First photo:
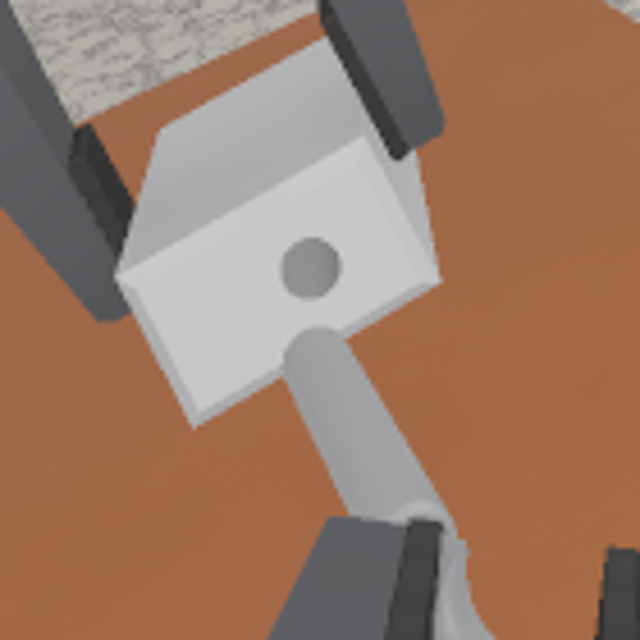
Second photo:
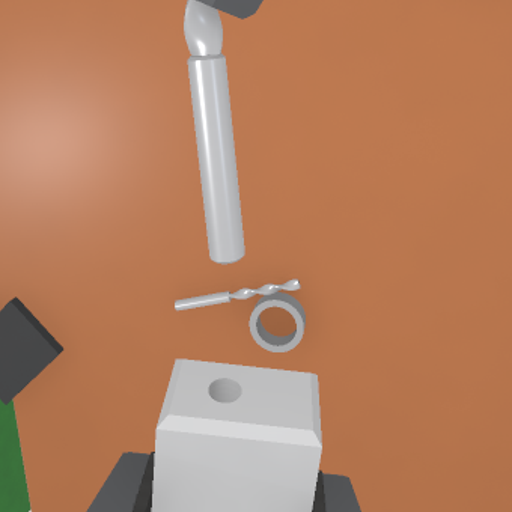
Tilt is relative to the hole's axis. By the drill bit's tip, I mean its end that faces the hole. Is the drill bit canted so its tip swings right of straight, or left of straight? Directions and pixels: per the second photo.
Right

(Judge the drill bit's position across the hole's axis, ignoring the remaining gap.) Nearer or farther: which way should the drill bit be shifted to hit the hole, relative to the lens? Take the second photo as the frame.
Farther

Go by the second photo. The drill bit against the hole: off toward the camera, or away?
toward the camera

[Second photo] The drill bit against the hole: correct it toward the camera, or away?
away

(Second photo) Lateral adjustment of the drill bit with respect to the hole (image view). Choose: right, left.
Right

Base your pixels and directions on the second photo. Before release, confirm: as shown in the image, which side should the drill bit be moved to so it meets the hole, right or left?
Right

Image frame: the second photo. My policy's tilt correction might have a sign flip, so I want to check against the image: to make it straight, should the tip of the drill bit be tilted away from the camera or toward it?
The tip should be tilted away from the camera.
